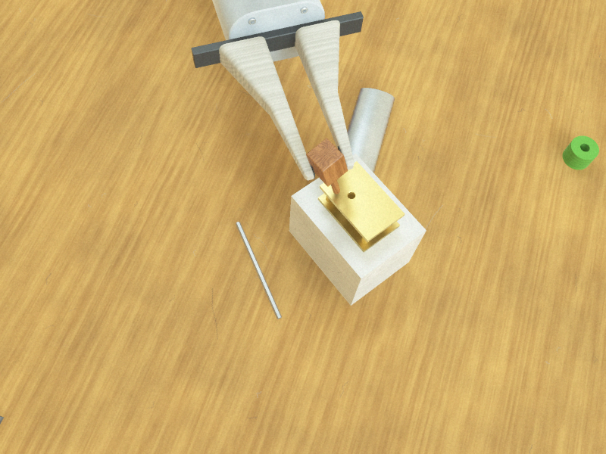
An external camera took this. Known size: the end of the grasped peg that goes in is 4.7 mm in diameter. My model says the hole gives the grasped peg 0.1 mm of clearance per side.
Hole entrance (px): (351, 195)
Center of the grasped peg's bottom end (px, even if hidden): (336, 191)
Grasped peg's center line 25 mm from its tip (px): (331, 174)
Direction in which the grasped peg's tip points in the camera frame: [0.18, 0.35, 0.92]
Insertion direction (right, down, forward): [-0.04, 0.42, 0.91]
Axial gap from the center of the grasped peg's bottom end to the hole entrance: 0.25 cm
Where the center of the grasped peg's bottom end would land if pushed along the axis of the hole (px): (336, 192)
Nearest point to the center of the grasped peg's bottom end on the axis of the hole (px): (351, 193)
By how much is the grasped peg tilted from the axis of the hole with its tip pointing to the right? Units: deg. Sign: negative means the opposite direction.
+12
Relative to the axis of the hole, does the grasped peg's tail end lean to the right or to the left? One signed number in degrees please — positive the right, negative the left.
-12
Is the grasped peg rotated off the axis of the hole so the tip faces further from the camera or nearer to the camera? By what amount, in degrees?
7° further
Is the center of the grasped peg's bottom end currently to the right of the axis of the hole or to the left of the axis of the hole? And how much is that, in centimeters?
0.98 cm left
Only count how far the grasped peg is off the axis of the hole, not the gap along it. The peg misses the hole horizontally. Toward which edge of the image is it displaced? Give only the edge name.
left
